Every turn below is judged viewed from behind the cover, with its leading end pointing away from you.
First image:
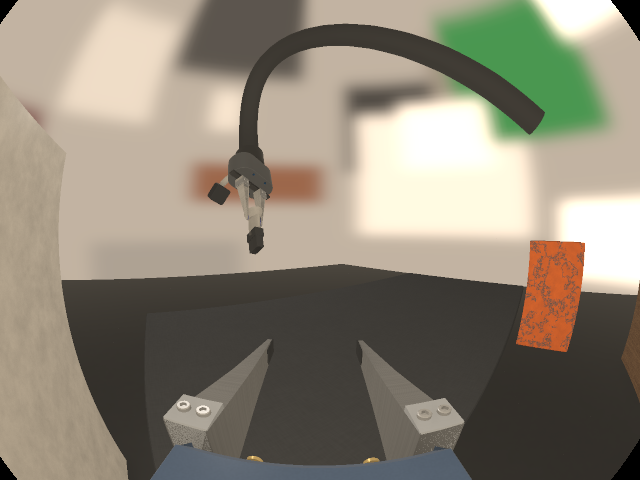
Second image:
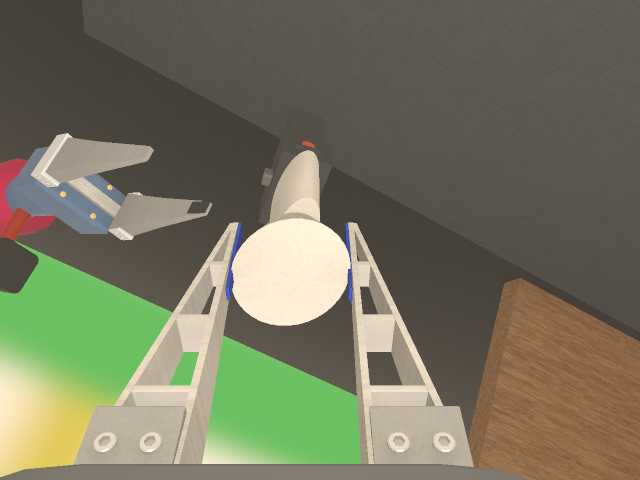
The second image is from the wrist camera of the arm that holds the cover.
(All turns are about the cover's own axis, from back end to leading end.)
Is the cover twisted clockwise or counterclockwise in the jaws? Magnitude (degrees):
19 deg clockwise
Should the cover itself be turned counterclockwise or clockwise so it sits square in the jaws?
counterclockwise
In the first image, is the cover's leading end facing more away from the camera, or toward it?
toward
